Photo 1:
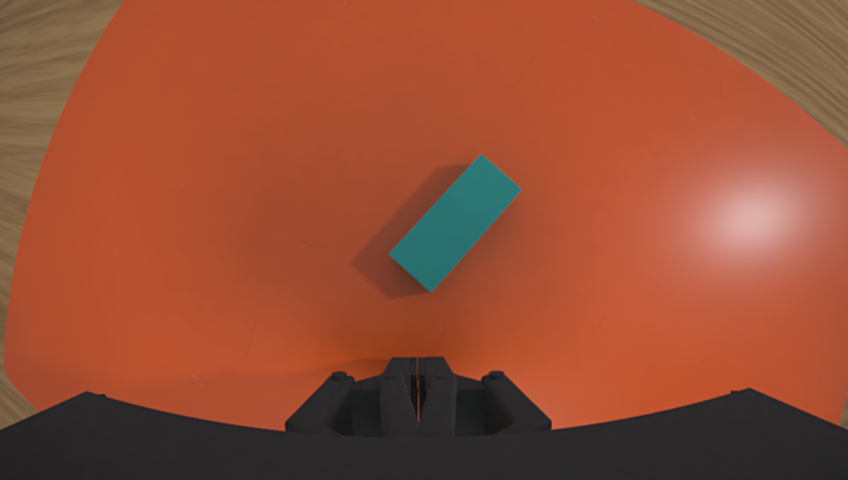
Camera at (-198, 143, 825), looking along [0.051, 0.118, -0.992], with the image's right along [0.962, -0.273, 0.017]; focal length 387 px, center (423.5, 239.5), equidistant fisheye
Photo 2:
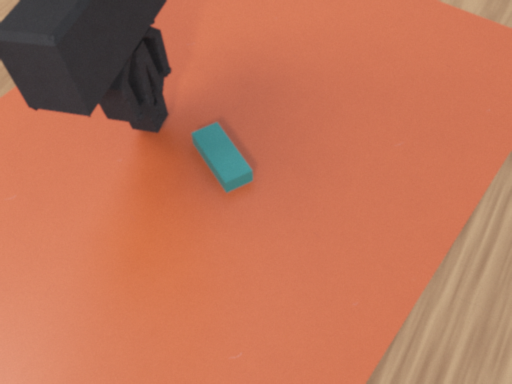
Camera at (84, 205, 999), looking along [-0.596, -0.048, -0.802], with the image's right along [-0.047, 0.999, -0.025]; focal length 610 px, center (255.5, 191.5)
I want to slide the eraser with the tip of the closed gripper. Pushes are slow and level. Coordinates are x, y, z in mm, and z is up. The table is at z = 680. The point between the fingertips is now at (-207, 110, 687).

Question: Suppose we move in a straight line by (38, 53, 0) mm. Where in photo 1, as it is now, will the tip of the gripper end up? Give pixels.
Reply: (478, 215)

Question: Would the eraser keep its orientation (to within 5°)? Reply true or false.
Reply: true

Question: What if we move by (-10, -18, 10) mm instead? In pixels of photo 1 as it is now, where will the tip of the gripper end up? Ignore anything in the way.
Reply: (405, 444)

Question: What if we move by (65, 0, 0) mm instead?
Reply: (583, 329)
